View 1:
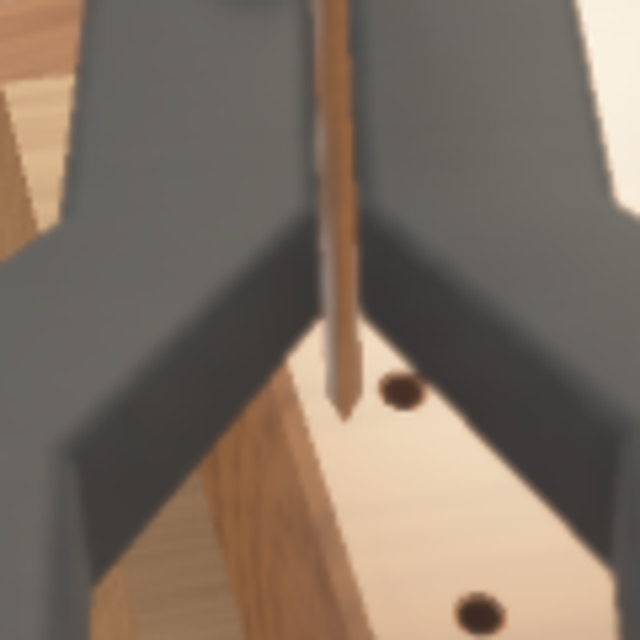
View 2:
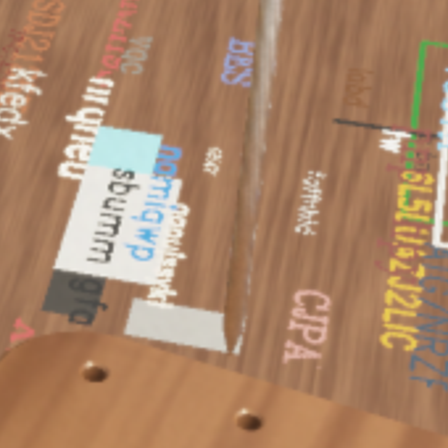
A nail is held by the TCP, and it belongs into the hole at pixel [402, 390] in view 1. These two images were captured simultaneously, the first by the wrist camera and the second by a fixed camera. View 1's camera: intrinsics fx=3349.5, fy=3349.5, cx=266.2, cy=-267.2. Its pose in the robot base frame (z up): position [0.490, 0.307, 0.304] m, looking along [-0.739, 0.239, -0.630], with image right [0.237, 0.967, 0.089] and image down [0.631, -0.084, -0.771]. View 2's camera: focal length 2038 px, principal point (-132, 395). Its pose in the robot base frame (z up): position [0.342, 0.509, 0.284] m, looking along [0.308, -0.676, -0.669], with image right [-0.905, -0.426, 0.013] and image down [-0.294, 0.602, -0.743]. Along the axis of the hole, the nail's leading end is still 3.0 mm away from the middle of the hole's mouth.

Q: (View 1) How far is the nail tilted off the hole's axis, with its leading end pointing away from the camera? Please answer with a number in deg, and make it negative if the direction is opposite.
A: 7
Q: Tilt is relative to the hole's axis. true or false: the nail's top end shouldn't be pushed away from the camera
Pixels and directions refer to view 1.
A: false
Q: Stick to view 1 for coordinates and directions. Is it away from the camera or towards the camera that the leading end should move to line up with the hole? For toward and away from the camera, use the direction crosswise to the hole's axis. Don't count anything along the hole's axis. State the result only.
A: Away
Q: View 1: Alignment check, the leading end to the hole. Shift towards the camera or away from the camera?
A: Away
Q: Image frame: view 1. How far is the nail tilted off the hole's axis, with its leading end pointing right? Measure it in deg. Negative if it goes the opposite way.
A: 6
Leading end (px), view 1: (345, 421)
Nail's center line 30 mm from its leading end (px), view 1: (333, 99)
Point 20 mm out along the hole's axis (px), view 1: (443, 158)
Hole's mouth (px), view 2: (249, 420)
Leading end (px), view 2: (229, 355)
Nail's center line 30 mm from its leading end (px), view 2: (262, 75)
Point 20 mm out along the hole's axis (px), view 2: (279, 260)
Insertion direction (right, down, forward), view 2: [-0.01, 0.74, 0.67]
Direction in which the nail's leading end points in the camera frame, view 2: [-0.01, 0.84, 0.54]
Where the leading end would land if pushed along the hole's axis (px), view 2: (225, 378)
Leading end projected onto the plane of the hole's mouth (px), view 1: (339, 454)
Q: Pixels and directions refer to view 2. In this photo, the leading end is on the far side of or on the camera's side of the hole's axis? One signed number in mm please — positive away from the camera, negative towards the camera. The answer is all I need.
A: 5.6
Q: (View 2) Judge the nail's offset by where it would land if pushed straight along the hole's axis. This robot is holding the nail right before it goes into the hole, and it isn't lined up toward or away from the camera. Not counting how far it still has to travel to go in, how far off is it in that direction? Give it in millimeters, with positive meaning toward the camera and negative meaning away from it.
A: -5.6 mm
